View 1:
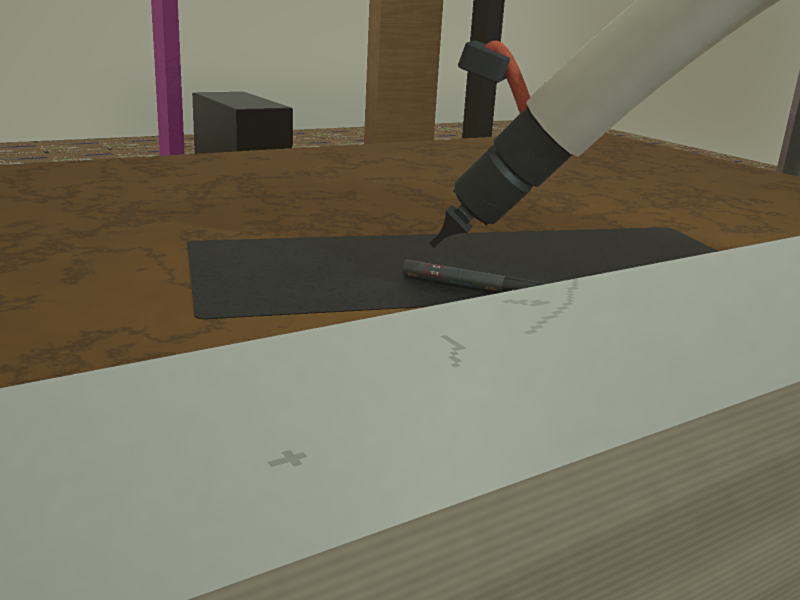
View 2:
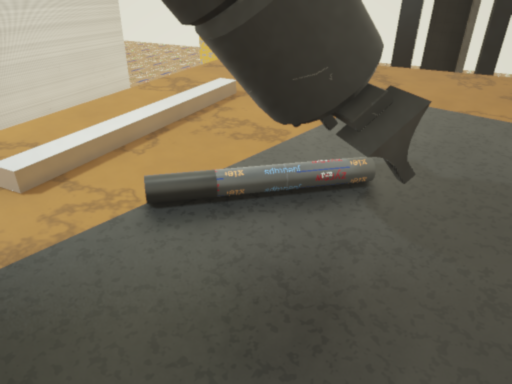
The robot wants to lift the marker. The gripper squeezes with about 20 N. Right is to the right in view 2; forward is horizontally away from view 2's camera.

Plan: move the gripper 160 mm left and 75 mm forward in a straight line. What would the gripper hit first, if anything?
Nothing
